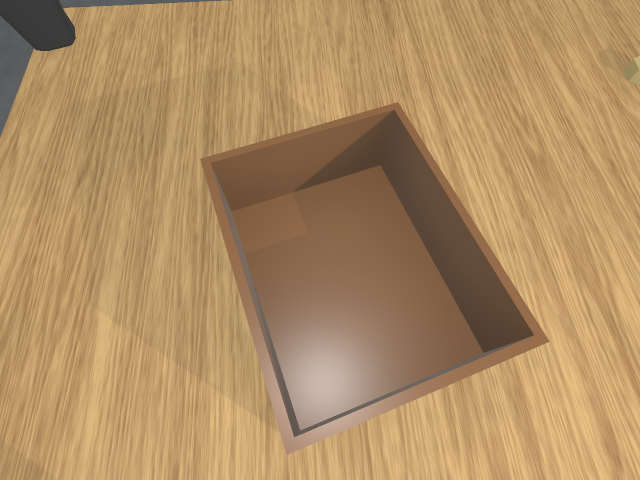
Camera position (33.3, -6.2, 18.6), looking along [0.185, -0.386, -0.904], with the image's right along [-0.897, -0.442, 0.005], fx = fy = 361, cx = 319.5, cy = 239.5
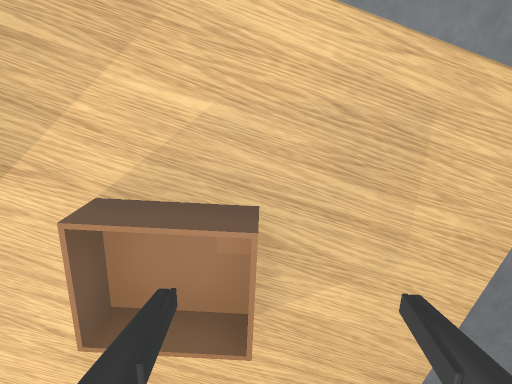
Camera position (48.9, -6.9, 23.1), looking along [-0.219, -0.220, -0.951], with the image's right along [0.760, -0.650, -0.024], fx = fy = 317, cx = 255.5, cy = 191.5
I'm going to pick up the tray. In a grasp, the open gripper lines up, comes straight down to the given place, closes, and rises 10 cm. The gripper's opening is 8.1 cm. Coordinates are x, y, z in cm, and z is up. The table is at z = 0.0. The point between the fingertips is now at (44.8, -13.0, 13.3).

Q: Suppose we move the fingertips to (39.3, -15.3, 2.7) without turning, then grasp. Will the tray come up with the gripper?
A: Yes

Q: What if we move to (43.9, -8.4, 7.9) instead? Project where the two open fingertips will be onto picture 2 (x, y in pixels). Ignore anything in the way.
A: (127, 179) and (288, 182)

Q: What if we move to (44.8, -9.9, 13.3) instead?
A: (113, 237) and (349, 242)

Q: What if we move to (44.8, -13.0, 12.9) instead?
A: (180, 289) and (395, 294)

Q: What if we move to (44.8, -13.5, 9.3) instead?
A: (205, 251) and (371, 255)

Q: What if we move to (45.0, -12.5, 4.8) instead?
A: (209, 202) and (340, 205)

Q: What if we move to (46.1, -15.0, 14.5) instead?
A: (235, 335) and (478, 342)

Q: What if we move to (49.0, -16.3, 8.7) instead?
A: (306, 237) and (470, 240)
